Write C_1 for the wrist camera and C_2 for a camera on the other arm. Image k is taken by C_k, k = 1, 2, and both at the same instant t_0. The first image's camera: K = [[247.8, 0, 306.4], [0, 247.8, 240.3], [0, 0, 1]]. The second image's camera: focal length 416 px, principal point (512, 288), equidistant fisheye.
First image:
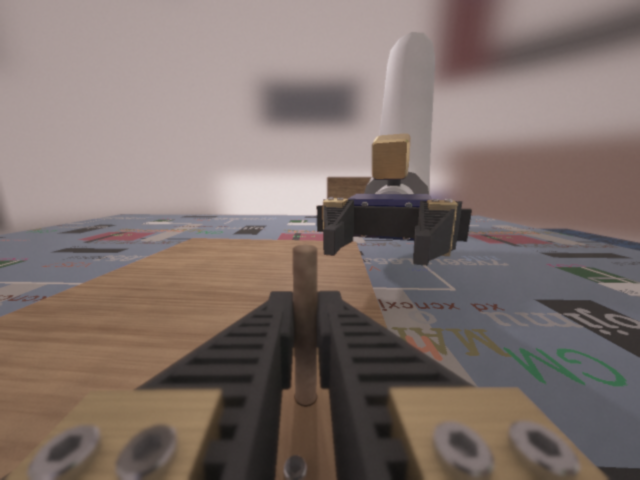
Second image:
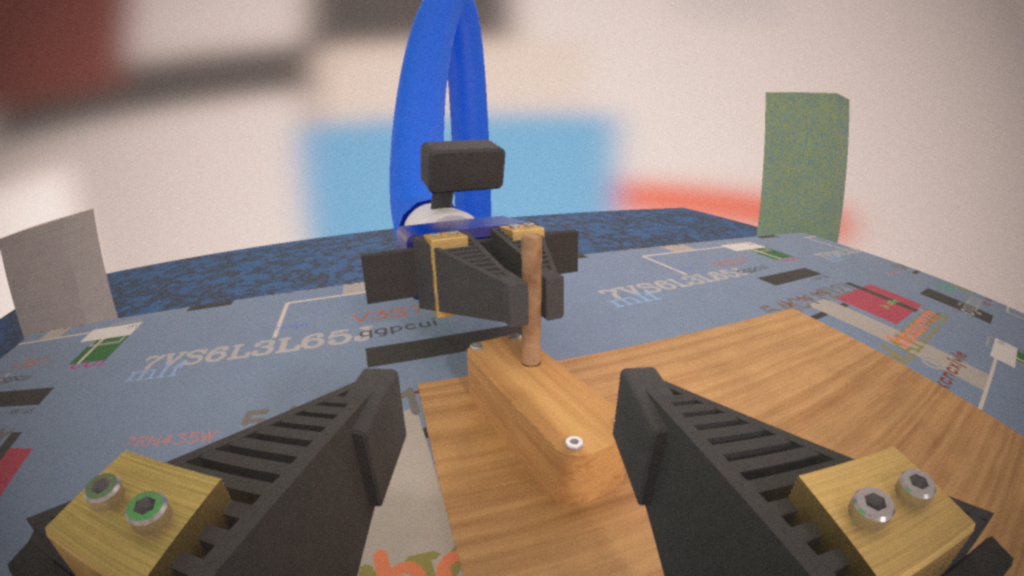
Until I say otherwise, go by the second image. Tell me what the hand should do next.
It's lined up and straight, so push it straight in.
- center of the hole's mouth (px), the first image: (305, 396)
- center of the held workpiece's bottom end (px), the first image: (305, 396)
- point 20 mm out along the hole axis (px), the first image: (305, 345)
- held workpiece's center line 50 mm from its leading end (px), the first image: (305, 256)
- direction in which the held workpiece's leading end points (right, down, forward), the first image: [0.00, 0.97, 0.23]
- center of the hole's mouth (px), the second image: (531, 362)
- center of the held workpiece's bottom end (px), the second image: (531, 361)
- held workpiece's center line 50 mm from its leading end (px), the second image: (531, 242)
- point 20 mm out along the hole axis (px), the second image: (531, 317)
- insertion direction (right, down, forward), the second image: [0.01, 0.94, 0.34]
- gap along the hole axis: 0.2 mm
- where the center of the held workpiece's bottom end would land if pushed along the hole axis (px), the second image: (531, 362)
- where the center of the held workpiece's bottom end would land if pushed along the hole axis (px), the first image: (305, 396)
